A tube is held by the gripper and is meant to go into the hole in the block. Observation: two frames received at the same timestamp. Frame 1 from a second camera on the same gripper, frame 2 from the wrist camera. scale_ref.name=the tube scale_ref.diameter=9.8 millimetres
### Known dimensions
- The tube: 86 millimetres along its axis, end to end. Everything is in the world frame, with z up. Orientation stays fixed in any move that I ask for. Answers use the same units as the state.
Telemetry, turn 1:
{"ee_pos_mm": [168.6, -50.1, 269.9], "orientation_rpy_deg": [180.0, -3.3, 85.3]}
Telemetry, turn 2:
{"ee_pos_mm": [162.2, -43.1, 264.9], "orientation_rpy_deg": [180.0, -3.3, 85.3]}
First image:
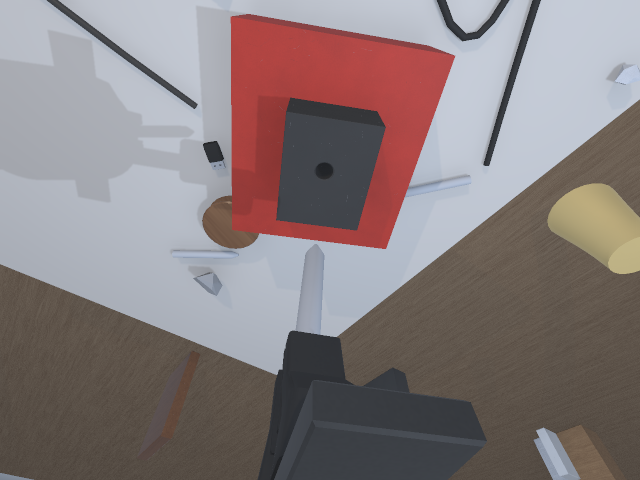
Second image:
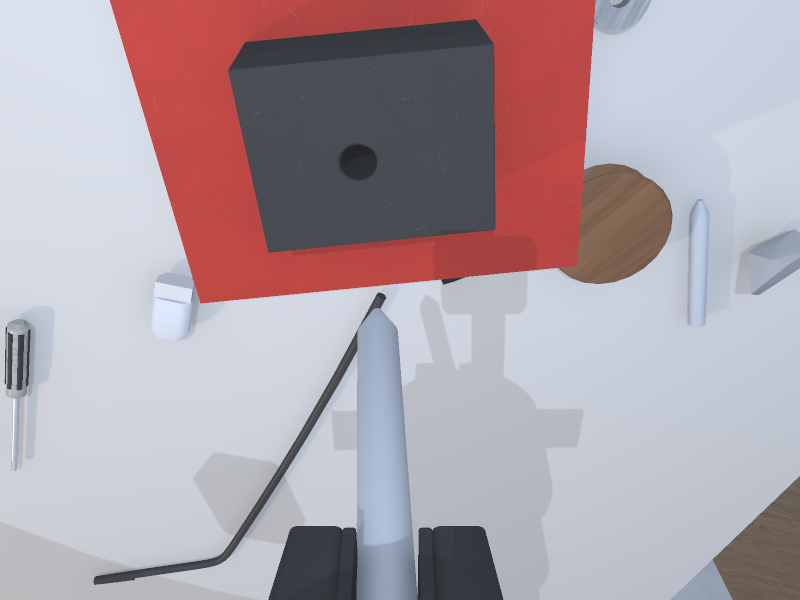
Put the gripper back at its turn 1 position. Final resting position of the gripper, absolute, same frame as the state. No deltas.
[168.6, -50.1, 269.9]

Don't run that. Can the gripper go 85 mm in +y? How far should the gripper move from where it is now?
[0.0, 85.0, 0.0]
